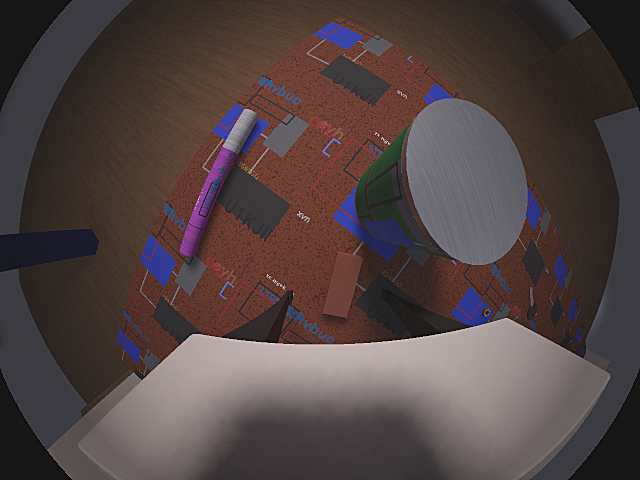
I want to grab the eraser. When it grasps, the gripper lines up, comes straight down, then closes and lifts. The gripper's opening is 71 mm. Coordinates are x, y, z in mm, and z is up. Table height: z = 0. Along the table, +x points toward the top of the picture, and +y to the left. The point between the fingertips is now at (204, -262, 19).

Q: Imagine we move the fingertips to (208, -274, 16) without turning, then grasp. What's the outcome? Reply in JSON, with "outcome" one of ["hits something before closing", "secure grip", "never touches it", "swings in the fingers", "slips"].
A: {"outcome": "never touches it"}

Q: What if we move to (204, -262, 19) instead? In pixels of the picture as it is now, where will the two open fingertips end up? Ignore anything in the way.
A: (293, 294) and (381, 293)
